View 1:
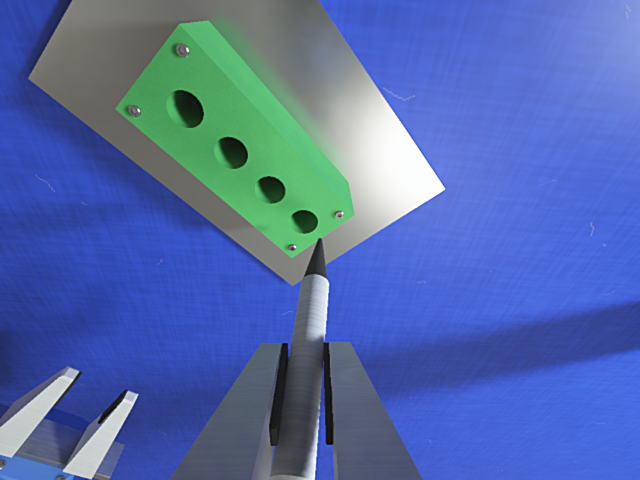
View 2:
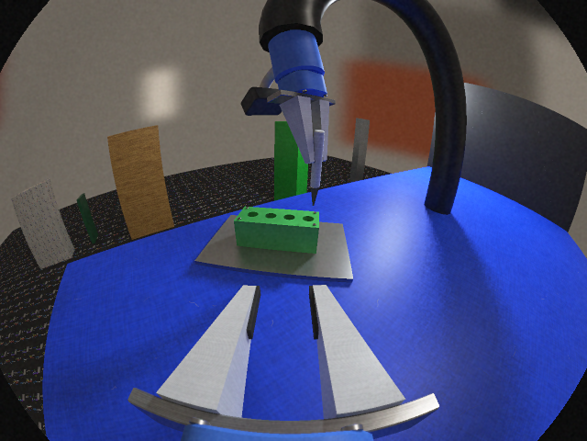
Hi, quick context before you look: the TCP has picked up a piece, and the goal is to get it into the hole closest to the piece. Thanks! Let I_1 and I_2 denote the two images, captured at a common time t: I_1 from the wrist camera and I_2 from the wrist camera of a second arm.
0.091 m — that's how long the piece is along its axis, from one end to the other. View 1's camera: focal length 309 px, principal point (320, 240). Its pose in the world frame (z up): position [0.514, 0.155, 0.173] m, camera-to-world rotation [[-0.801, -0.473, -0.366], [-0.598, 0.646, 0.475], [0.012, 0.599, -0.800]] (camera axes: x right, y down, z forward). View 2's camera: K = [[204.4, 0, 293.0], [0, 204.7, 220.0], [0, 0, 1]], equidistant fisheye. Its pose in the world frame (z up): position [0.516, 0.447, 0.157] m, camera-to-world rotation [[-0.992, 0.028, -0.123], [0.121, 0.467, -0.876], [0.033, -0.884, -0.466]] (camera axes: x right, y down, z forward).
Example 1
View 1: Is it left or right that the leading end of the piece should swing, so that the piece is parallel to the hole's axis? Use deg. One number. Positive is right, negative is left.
-5.0
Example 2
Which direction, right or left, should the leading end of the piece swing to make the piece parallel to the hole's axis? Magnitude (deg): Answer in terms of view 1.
left, 5.0°
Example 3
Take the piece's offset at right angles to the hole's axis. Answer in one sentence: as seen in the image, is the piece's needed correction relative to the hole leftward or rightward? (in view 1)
Its needed correction is leftward.
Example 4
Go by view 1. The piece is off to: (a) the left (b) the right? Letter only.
b
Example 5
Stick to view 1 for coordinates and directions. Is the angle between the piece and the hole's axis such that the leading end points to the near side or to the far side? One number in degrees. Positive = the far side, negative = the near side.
-5.3
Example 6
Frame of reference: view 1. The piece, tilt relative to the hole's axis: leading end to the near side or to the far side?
near side
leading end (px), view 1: (320, 239)
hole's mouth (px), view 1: (303, 222)
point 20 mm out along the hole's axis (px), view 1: (302, 246)
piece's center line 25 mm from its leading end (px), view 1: (315, 280)
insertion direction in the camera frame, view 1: [-0.01, -0.60, 0.80]
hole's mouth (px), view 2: (308, 218)
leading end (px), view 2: (313, 205)
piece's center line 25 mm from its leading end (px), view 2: (314, 187)
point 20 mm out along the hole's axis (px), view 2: (309, 203)
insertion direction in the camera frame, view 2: [-0.03, 0.88, 0.47]
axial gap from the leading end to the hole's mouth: 15.4 mm
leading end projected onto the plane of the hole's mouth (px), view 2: (312, 216)
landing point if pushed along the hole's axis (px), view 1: (319, 221)
